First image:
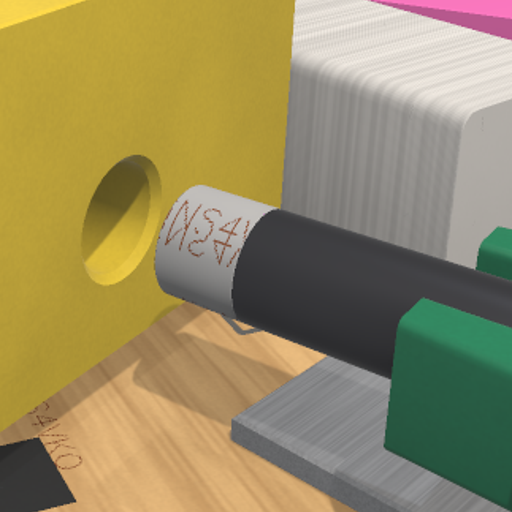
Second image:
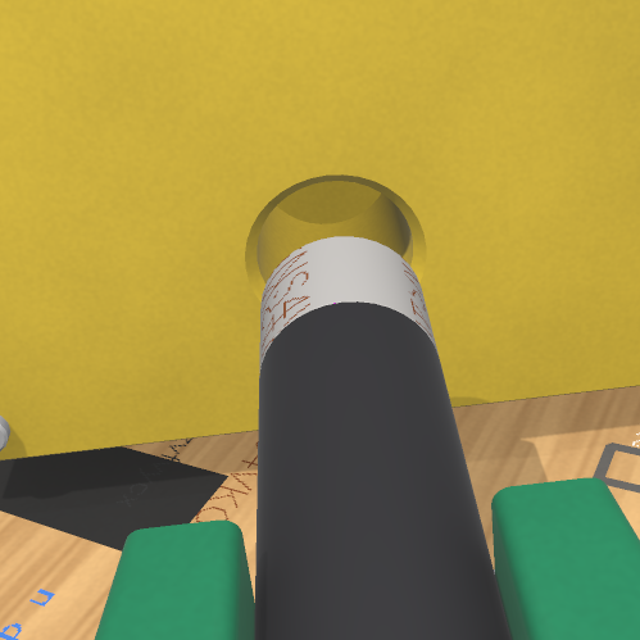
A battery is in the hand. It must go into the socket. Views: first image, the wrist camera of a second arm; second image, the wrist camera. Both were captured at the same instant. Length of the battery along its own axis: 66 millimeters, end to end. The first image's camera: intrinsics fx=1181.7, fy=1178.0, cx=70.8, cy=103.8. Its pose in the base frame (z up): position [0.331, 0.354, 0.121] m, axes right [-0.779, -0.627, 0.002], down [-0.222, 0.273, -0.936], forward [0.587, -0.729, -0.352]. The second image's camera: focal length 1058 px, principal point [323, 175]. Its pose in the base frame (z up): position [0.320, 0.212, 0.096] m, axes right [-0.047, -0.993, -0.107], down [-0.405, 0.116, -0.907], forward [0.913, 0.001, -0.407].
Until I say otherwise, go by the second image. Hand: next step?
It's lined up and straight, so push it straight in.
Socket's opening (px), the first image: [123, 220]
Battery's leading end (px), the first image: [186, 239]
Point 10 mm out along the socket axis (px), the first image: [173, 237]
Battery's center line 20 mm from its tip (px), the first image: [297, 278]
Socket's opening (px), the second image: [336, 257]
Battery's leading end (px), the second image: [342, 307]
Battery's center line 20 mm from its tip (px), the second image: [354, 416]
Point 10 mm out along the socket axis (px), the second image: [341, 299]
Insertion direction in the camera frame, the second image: [-0.05, -0.40, 0.91]
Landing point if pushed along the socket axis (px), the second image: [335, 254]
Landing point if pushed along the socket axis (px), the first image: [123, 217]
